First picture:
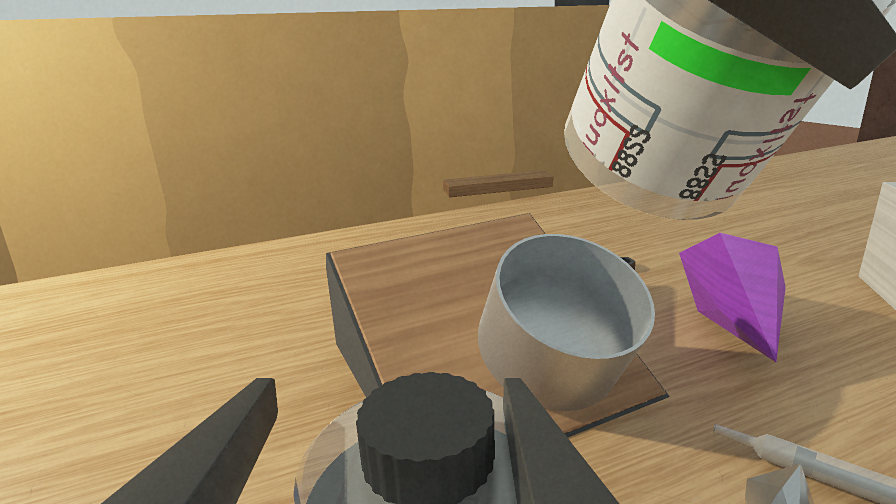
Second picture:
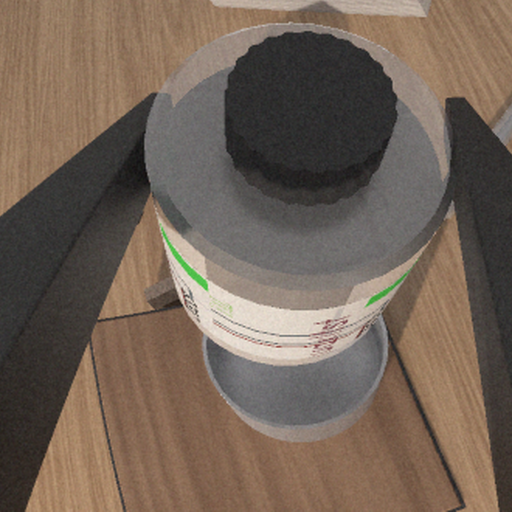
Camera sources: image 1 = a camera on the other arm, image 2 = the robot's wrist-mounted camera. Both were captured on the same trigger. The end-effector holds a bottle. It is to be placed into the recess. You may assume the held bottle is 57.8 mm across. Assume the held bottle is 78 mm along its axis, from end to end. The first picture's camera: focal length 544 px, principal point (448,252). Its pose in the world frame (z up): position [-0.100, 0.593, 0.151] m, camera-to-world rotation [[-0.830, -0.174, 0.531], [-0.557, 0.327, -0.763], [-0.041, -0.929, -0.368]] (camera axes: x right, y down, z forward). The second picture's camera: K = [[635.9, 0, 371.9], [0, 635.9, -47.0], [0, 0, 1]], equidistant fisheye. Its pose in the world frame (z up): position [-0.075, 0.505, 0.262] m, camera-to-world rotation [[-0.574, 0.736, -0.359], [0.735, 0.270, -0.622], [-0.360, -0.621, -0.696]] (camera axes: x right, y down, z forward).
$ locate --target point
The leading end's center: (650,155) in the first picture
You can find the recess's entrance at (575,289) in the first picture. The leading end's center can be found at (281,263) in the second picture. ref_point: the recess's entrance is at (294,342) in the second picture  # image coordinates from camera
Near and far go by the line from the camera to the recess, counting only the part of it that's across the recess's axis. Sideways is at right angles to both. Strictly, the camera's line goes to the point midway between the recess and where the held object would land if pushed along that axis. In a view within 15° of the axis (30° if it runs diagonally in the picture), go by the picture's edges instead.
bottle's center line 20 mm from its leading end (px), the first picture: (679,103)
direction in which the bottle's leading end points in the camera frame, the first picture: [-0.13, 0.61, 0.79]
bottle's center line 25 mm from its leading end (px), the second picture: (288,226)
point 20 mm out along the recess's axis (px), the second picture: (291,326)
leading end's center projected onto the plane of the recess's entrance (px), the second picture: (293,332)
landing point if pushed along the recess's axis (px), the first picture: (583,289)
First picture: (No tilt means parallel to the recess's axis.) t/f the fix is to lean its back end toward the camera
false
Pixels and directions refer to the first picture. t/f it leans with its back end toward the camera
true
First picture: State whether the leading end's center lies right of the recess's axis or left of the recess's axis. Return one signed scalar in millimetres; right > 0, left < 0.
3
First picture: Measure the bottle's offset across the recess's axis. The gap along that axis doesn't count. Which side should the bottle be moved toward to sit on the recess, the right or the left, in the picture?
left
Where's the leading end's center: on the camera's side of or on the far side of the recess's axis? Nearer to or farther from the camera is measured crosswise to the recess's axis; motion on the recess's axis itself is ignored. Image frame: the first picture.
far side
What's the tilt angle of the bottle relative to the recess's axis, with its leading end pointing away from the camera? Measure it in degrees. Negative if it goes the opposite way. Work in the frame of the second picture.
3
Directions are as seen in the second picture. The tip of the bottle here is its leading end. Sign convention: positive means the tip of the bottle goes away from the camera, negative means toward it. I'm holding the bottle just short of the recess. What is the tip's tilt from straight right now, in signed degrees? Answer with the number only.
3
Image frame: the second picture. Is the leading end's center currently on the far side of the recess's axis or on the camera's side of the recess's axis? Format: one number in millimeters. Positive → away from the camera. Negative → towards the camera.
4
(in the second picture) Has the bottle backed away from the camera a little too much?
Yes
